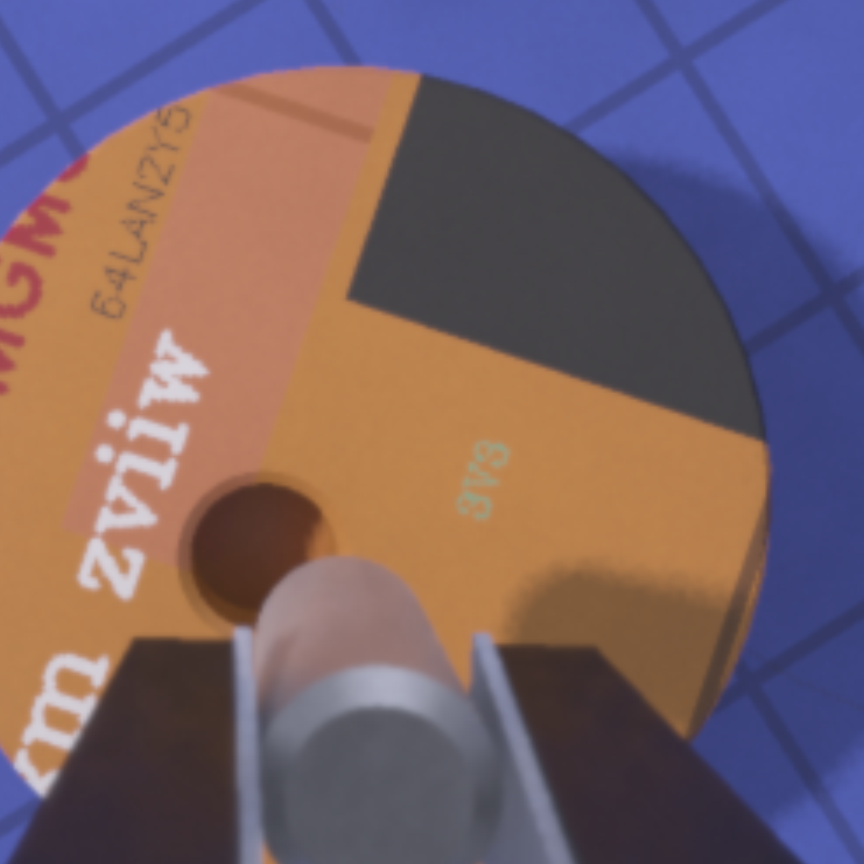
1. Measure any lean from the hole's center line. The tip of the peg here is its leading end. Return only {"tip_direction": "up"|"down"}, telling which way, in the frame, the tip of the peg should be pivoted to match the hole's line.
{"tip_direction": "down"}

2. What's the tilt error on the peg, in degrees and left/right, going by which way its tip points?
2° right

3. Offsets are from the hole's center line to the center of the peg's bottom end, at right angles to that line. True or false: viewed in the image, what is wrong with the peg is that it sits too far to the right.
True

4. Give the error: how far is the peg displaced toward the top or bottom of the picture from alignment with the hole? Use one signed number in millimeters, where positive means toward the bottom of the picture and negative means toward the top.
+2.9 mm

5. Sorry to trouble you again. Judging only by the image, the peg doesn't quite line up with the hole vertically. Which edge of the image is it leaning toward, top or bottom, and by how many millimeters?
Bottom, 2.9 mm

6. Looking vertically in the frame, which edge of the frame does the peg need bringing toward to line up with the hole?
The top edge
